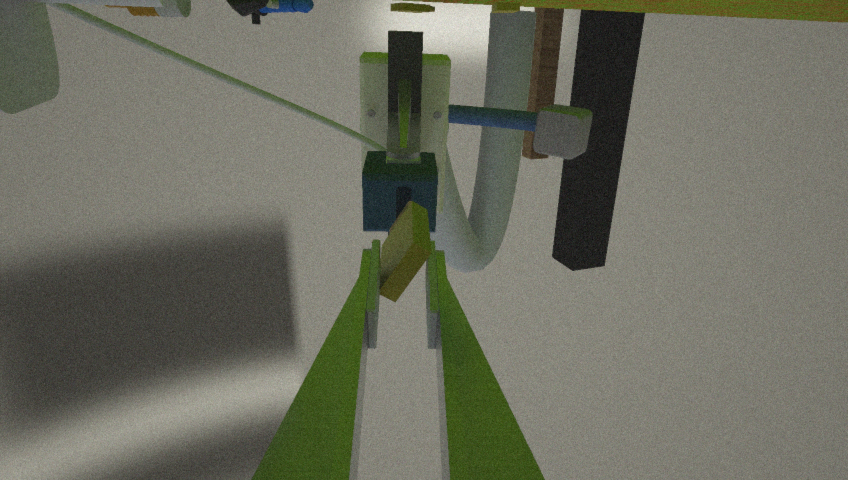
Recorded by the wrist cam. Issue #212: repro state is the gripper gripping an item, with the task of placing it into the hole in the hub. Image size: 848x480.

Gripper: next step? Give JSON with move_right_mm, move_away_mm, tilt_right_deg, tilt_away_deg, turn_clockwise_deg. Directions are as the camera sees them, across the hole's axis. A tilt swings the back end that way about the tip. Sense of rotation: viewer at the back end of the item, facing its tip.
{"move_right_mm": -0.4, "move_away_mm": 9.4, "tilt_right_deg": 0, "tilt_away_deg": -1, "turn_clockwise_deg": -31}
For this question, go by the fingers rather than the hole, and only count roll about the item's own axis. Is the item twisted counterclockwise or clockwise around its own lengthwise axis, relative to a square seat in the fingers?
Clockwise
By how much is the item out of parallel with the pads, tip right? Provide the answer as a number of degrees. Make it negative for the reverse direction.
0
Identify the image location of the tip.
x=404, y=218
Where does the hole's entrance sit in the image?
x=403, y=204
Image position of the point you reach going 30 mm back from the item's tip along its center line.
x=404, y=259
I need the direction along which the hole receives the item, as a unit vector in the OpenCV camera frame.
[-0.03, -0.45, 0.89]
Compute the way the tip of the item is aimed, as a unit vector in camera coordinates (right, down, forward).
[-0.03, -0.46, 0.89]
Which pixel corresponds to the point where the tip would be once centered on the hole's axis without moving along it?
x=402, y=241
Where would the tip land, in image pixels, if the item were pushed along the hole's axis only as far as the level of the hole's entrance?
x=404, y=183
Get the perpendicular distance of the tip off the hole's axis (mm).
9.4 mm
